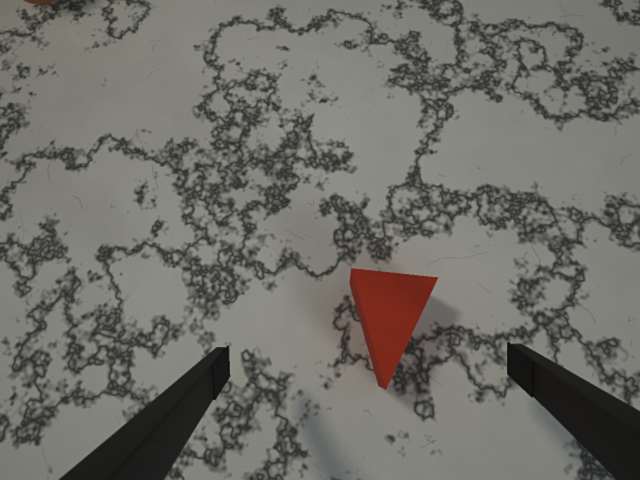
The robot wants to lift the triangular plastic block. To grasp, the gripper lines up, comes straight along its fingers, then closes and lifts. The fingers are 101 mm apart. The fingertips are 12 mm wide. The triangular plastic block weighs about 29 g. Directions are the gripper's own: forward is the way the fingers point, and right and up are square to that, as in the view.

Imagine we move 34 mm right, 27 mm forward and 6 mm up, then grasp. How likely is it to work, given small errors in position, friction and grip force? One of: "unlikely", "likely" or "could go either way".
could go either way

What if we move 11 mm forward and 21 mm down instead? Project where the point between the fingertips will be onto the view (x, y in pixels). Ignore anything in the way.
(365, 402)

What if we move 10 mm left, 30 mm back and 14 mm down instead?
(339, 439)

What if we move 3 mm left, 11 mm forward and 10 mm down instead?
(356, 375)

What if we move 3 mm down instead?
(366, 366)
